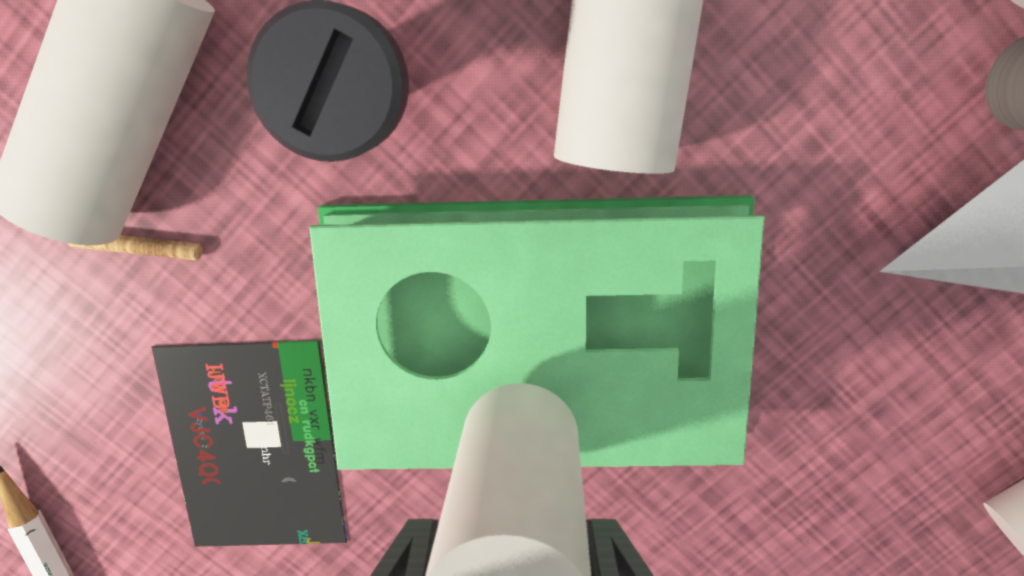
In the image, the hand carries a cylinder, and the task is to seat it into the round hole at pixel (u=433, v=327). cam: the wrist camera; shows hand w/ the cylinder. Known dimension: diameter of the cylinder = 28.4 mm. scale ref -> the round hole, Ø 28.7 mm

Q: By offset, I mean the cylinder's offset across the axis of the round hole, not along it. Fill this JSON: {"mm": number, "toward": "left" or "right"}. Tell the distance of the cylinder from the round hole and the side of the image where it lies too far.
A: {"mm": 25.6, "toward": "right"}
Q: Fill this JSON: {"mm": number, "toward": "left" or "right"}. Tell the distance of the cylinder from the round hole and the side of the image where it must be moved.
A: {"mm": 25.6, "toward": "left"}
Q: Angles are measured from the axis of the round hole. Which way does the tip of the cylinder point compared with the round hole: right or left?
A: Right
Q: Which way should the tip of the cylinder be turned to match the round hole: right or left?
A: Left
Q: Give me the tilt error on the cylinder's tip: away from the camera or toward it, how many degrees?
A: Away from the camera, 2.6°
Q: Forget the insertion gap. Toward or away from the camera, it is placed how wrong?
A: Too far away from the camera
